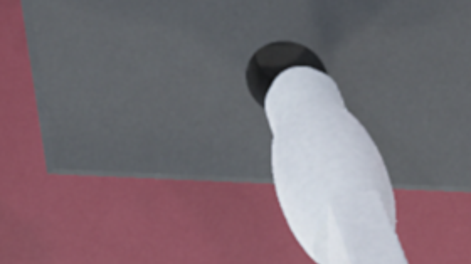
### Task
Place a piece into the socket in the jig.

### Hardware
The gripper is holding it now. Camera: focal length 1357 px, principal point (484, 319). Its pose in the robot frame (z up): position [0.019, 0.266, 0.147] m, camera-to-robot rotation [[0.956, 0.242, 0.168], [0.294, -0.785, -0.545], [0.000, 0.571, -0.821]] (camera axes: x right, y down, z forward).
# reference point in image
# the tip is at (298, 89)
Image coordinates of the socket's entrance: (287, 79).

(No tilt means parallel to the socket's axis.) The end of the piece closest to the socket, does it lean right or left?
It leans left.
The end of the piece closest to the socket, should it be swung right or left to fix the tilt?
It should be swung right.
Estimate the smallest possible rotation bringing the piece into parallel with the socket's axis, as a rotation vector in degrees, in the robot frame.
[-6, -21, 0]
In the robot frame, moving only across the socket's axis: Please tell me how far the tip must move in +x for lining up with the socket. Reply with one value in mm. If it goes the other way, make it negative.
-1
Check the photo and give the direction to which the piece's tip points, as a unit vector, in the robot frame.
[-0.35, 0.11, -0.93]
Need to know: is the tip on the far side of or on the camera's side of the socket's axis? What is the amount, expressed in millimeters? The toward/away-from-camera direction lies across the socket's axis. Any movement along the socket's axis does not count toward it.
Camera's side, 1 mm
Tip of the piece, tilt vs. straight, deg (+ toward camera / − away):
6°
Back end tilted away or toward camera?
away
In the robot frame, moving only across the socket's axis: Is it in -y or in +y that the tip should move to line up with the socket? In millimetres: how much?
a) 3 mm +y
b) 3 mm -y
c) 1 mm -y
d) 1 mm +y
c
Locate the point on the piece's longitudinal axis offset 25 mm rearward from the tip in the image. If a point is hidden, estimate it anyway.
(361, 262)
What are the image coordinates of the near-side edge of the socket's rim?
(296, 42)
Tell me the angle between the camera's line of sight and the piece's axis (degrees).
38°
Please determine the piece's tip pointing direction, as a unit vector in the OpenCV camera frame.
[-0.30, -0.70, 0.65]
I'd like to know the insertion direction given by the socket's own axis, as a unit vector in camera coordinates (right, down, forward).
[0.00, -0.57, 0.82]
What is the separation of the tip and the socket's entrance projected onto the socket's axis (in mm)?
4 mm
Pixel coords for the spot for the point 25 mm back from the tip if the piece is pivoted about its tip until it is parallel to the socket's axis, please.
(264, 220)
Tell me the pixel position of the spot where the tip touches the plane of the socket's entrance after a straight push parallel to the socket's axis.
(302, 74)
